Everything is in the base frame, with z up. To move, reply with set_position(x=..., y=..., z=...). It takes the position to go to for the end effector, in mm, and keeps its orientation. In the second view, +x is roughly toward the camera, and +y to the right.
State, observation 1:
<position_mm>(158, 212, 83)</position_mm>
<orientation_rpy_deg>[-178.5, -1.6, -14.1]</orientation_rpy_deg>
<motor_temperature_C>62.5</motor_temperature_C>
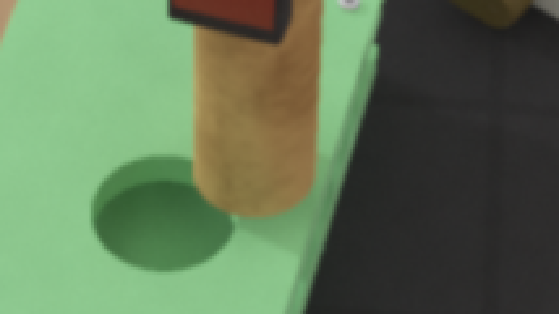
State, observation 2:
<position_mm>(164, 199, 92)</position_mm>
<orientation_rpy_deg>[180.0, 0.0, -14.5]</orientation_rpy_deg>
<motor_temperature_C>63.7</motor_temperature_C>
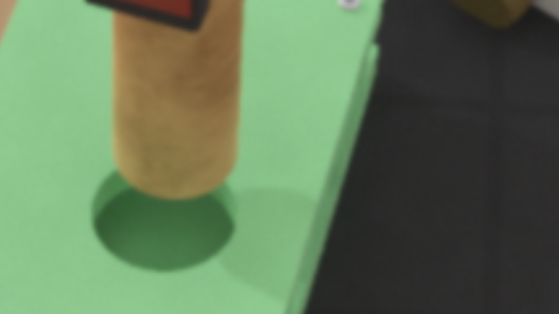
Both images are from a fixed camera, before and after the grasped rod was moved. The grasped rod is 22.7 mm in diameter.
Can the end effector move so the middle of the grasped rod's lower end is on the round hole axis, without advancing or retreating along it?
set_position(x=170, y=198, z=92)
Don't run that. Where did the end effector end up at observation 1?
(158, 212, 83)
